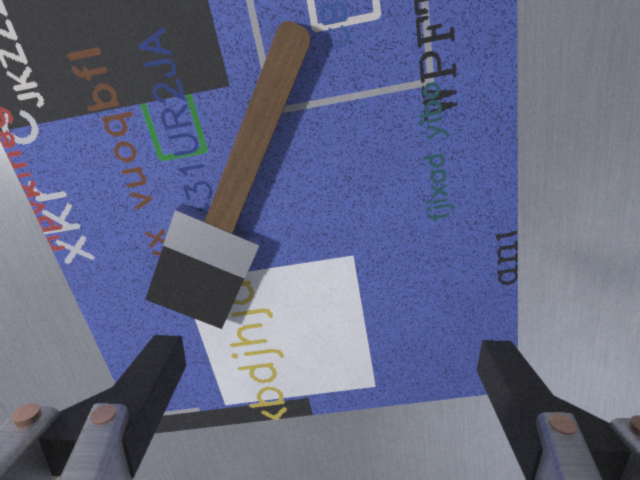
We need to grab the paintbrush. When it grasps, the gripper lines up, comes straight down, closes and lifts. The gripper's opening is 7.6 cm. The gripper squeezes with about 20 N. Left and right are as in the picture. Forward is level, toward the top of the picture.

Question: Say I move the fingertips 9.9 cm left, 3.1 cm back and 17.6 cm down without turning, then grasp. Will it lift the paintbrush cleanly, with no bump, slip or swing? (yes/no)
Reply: no
